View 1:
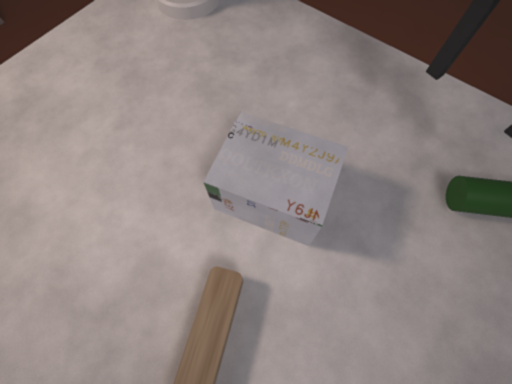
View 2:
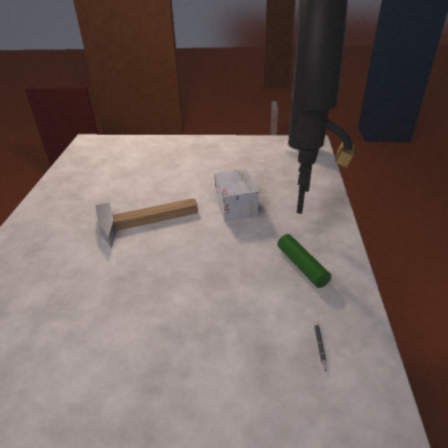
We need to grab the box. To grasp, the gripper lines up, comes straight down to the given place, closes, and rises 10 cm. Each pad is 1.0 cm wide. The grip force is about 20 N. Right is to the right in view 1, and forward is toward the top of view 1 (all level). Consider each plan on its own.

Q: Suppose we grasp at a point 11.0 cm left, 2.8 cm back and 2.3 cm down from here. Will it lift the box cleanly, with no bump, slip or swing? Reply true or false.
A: false

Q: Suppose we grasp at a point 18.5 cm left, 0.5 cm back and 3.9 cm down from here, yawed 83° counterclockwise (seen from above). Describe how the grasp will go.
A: It slips out as the fingers close.

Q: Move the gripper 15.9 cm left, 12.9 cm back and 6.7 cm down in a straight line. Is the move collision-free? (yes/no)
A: no

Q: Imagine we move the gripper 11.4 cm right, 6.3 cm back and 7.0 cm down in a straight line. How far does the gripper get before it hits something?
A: About 10.3 cm

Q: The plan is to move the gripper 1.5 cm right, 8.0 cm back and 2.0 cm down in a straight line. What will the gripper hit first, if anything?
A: Nothing

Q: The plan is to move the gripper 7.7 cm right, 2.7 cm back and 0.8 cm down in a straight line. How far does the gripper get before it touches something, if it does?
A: All the way

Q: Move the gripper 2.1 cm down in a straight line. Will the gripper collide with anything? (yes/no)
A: no
